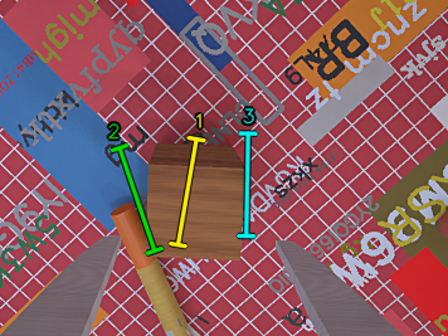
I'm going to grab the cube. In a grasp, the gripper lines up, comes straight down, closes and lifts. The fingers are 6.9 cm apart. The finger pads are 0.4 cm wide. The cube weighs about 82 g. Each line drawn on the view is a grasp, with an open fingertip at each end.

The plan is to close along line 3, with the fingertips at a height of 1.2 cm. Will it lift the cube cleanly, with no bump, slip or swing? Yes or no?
No
